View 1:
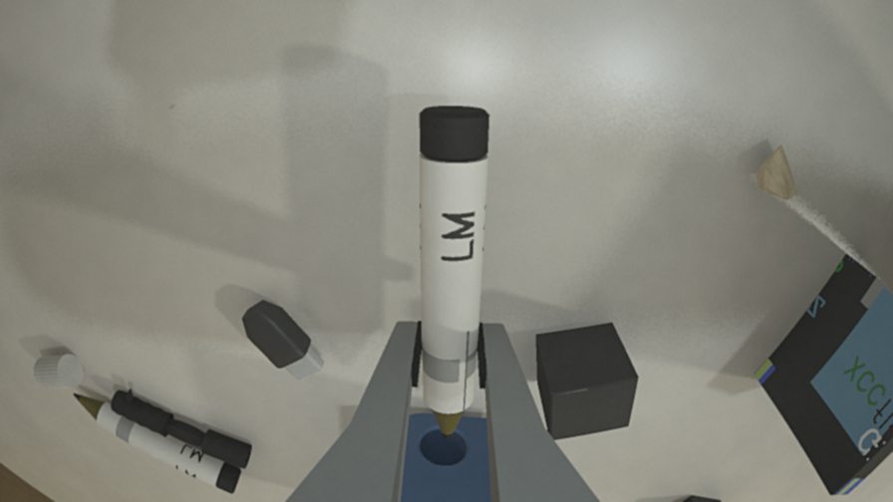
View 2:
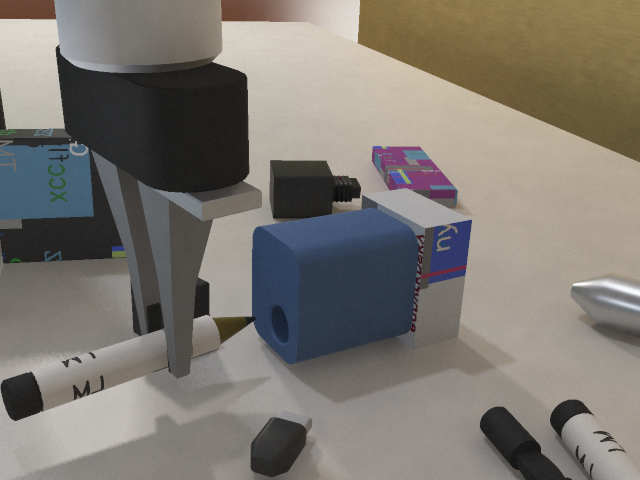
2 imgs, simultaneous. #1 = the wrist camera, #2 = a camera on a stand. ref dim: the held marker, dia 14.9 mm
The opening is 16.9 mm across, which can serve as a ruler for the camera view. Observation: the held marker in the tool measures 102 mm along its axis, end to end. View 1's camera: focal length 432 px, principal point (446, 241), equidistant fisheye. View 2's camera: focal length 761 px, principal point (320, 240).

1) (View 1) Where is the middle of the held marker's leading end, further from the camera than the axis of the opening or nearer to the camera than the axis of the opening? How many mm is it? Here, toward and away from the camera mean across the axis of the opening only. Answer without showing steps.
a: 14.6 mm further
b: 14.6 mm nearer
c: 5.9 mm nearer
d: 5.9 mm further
c
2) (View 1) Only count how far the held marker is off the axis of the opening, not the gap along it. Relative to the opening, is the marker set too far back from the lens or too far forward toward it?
Too far forward toward the lens, 5.9 mm.
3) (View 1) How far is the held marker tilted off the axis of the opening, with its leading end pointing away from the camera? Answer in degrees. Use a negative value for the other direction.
-1.1
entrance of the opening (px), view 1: (443, 445)
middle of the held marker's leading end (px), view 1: (447, 439)
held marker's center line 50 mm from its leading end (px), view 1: (450, 315)
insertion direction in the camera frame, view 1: [-0.13, 0.89, 0.45]
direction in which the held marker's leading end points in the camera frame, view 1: [-0.01, 0.91, 0.42]
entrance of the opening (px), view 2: (278, 324)
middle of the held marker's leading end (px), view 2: (254, 318)
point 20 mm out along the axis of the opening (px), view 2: (235, 334)
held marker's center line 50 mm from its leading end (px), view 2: (144, 355)
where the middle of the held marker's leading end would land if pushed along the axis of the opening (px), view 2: (278, 312)
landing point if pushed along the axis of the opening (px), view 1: (443, 458)
